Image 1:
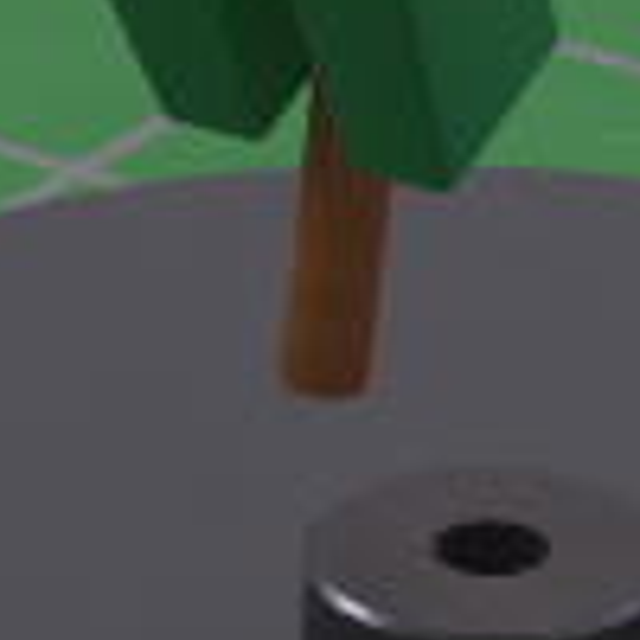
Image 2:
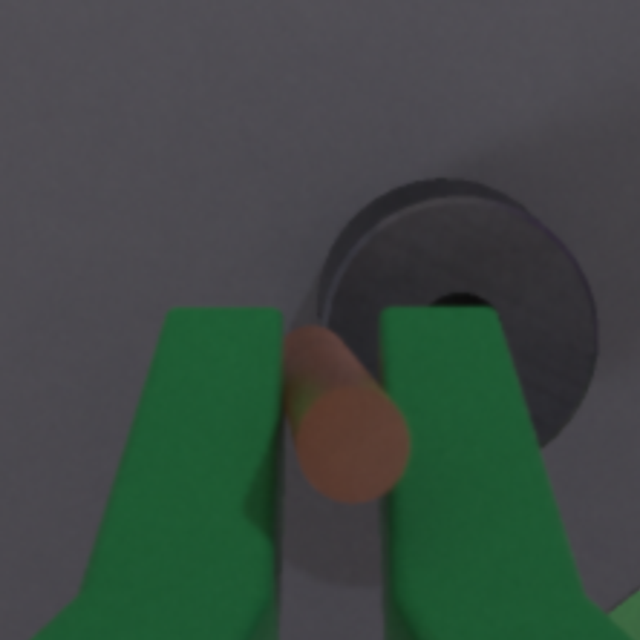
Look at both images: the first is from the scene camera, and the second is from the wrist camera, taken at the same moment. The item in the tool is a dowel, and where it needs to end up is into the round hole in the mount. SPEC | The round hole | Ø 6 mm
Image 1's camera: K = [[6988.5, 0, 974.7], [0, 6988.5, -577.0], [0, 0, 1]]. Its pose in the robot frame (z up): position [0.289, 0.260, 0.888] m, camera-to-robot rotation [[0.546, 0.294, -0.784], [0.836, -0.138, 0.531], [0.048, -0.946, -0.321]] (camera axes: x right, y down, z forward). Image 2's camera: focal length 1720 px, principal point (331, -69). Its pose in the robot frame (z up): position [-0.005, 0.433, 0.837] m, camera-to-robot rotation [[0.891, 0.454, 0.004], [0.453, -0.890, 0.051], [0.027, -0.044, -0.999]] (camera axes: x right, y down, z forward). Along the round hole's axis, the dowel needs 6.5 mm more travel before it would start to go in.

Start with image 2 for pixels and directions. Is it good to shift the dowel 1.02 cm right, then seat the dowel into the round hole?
Not yet. Tilt the dowel's tail end 7° down in the image, pivoting on its tip. Then make that move, and push it straight in.
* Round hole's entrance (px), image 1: (490, 547)
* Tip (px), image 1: (322, 381)
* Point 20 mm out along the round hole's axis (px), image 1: (501, 186)
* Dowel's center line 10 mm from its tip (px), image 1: (344, 196)
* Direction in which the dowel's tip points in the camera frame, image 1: [-0.13, 0.96, 0.24]
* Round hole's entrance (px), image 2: (460, 336)
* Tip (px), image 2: (311, 363)
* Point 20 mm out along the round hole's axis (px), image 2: (497, 406)
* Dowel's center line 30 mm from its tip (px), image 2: (341, 422)
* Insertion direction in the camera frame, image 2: [-0.03, 0.04, 1.00]
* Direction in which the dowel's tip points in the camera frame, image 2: [-0.06, 0.16, 0.99]
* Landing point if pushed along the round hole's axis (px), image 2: (309, 343)
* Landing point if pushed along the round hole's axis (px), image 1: (320, 496)
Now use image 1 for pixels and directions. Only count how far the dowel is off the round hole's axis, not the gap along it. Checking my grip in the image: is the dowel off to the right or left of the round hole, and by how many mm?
Left, 8.7 mm
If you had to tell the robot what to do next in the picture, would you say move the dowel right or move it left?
I'd say move it right.
